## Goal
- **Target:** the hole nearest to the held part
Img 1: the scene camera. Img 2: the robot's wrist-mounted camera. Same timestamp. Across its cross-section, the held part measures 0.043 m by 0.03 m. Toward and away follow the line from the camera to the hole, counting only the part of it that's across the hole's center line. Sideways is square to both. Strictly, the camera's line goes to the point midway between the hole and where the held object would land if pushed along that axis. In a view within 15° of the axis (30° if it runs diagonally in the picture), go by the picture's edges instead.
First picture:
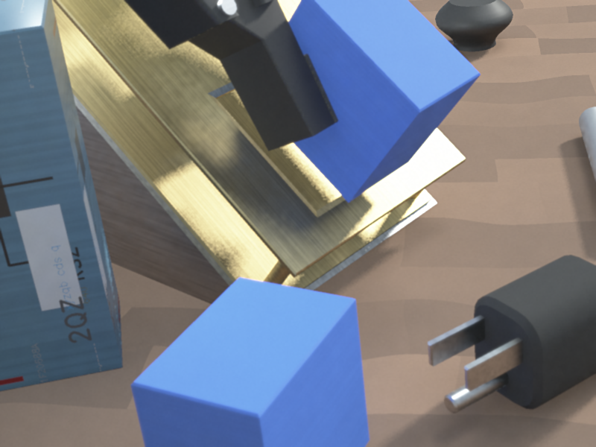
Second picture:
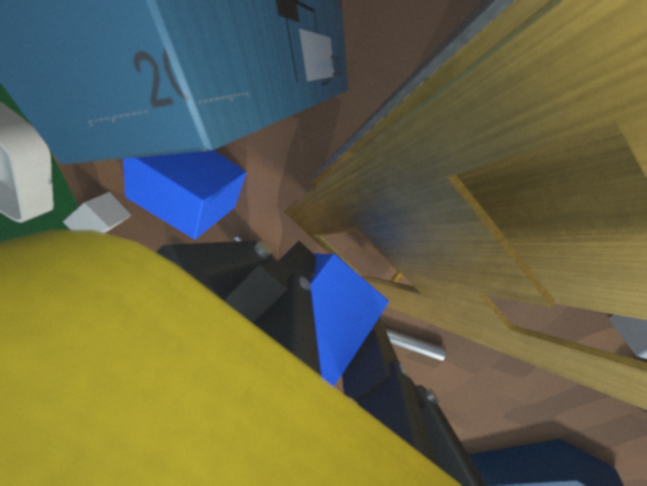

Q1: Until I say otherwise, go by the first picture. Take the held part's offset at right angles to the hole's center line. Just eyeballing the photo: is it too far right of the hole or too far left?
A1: It's too far right.

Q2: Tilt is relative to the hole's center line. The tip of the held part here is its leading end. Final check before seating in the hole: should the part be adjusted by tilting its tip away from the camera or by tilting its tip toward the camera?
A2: It should be adjusted by tilting its tip 2° away from the camera.

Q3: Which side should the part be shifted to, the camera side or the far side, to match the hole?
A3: The far side, 2.0 mm.

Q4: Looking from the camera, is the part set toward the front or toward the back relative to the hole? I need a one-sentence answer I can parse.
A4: It is set toward the front.
